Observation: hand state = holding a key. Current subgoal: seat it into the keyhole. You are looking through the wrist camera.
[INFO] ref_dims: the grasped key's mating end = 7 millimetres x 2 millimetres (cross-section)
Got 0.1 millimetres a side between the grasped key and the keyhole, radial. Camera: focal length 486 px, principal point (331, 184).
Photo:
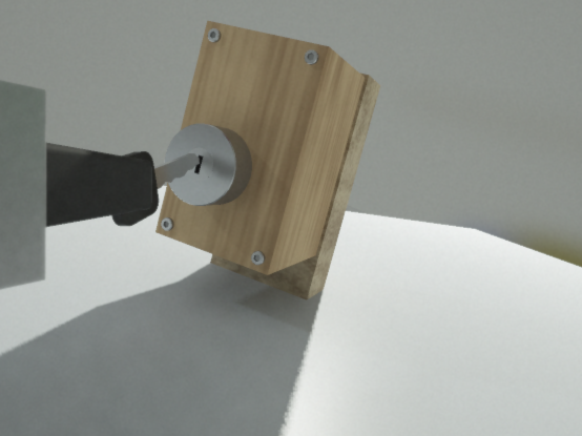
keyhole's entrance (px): (198, 164)
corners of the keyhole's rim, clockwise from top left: (198, 154), (203, 156), (198, 174), (194, 172)
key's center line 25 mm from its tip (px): (161, 175)
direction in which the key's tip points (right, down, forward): [0.20, -0.24, 0.95]
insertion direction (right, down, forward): [0.31, 0.00, 0.95]
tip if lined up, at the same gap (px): (195, 164)
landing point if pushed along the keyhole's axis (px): (199, 161)
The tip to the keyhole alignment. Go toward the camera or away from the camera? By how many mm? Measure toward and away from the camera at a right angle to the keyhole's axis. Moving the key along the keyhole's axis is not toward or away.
0 mm
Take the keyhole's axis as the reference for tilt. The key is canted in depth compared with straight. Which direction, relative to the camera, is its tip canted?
Away from the camera
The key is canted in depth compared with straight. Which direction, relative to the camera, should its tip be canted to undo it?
Toward the camera
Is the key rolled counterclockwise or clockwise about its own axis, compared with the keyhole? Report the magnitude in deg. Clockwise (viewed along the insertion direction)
counterclockwise, 16°
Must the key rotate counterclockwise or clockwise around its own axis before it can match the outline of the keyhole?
clockwise
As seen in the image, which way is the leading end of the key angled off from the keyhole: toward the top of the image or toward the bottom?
top
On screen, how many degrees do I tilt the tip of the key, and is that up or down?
14°, down
